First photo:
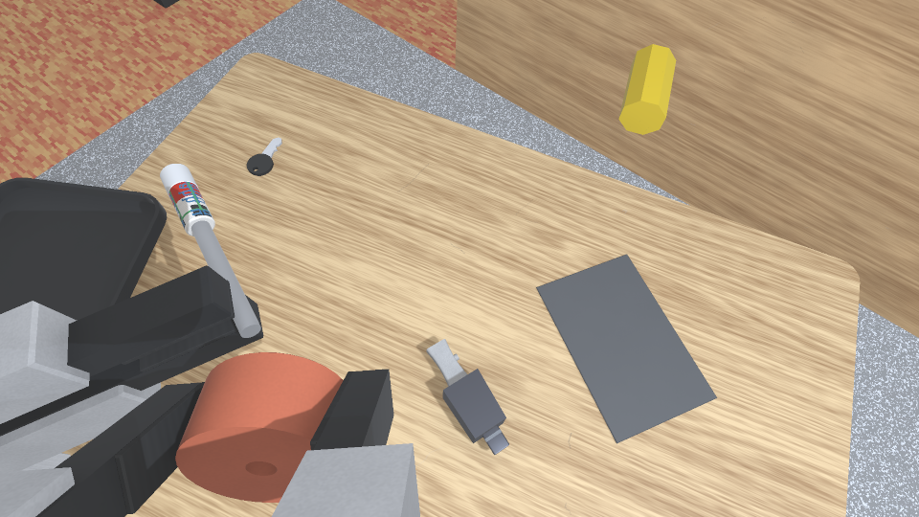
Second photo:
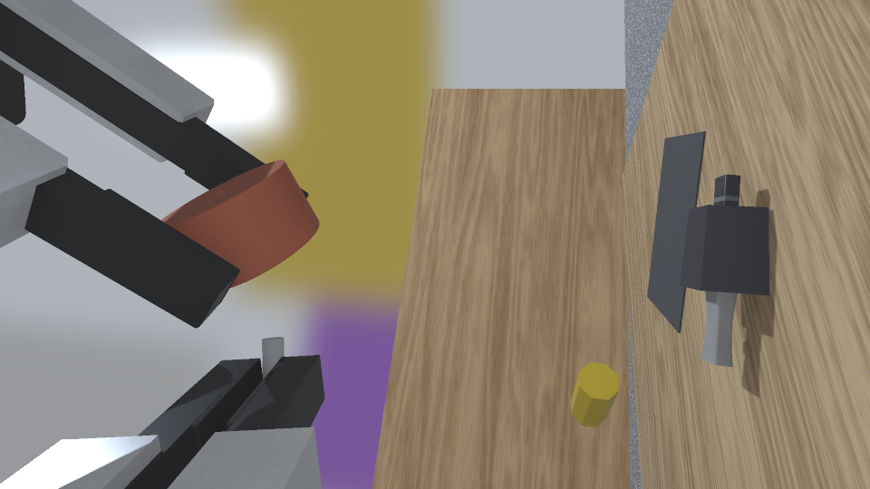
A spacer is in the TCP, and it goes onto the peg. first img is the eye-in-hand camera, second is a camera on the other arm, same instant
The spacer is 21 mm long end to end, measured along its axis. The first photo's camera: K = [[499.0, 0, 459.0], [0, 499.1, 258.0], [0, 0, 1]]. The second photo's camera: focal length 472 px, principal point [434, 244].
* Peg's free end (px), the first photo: [250, 331]
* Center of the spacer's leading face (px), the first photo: [280, 395]
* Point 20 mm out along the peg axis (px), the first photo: [276, 383]
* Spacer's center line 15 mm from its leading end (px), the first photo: [267, 446]
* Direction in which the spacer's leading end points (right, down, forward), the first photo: [-0.04, -0.66, 0.75]
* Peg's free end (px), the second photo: [272, 338]
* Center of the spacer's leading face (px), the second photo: [261, 252]
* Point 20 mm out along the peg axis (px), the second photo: [271, 271]
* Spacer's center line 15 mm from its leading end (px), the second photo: [233, 210]
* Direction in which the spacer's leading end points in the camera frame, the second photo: [0.39, 0.83, 0.40]
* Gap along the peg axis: 25.7 mm
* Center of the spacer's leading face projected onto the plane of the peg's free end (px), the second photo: [263, 338]
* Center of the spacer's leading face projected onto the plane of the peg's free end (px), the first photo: [247, 326]
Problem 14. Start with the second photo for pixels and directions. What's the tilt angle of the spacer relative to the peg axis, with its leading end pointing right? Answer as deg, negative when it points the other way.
29
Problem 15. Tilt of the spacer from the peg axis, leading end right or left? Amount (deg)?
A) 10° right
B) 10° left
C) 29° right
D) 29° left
C
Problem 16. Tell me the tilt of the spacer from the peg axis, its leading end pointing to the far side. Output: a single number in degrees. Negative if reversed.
20
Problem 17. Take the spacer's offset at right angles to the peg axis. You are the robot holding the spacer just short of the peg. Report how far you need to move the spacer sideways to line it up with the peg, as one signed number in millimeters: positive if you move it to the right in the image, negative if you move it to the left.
+2.7 mm
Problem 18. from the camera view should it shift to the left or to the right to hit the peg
to the right
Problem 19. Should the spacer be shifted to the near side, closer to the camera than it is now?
Yes
